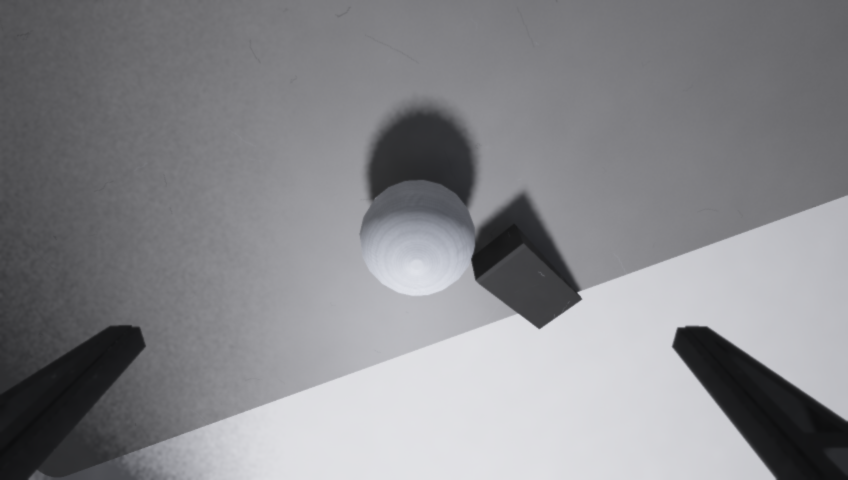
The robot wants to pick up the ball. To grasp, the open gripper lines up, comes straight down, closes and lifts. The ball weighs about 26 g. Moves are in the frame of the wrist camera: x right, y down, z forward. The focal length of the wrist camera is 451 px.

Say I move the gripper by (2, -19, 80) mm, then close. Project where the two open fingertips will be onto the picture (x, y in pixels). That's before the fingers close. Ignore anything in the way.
(280, 241) and (561, 241)

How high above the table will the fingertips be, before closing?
25 mm

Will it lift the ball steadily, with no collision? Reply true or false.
true

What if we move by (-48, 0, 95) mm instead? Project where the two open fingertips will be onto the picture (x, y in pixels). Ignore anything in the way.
(170, 286) and (428, 286)

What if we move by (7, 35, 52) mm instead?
(268, 412) and (605, 412)
